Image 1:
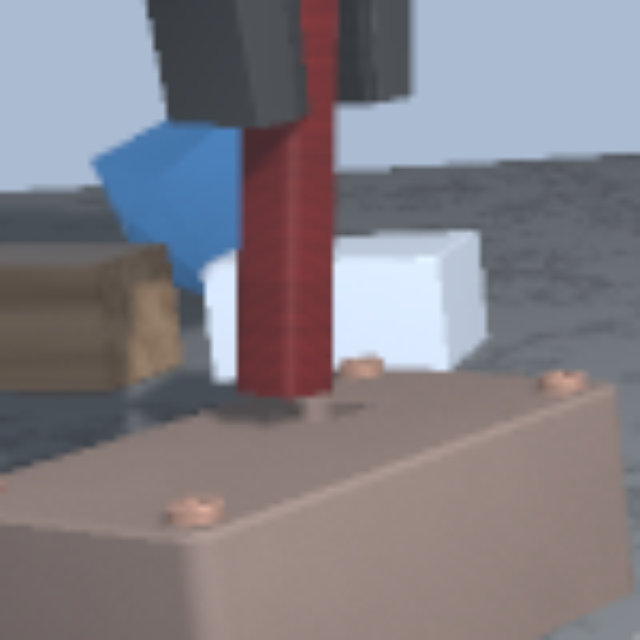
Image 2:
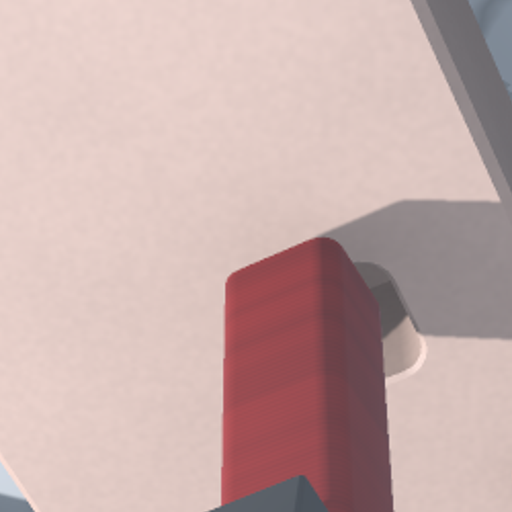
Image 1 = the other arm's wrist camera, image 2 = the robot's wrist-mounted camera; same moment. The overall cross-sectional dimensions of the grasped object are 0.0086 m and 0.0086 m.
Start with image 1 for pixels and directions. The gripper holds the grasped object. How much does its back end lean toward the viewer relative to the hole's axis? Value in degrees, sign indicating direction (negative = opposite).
-3
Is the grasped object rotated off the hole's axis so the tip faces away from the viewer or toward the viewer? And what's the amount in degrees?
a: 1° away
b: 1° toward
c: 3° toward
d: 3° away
c
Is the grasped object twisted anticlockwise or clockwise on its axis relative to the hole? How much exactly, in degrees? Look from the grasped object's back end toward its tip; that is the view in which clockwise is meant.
Anticlockwise, 3°
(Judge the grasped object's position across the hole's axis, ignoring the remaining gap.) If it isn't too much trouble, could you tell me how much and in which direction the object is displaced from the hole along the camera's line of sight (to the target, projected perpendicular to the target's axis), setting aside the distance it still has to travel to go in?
4.6 mm toward the camera
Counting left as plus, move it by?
-4.1 mm
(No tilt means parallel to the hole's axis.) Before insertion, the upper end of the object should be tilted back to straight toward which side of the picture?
Left
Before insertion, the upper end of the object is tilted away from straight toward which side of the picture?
Right
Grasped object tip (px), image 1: [284, 391]
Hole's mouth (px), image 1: [322, 409]
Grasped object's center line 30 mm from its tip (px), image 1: [288, 137]
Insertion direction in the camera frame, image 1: [0.05, 0.98, 0.22]
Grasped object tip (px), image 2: [302, 298]
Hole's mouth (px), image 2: [340, 336]
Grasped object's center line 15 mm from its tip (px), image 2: [306, 452]
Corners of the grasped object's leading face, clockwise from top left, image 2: [216, 279], [331, 229], [388, 318], [276, 363]
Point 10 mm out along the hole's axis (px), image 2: [343, 418]
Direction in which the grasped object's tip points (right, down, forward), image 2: [0.06, -0.72, 0.69]
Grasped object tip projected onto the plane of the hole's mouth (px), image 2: [302, 270]
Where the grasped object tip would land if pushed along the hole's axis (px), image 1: [288, 421]
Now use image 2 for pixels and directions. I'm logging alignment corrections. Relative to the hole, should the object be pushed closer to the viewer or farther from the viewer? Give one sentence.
It should be pushed farther from the viewer.
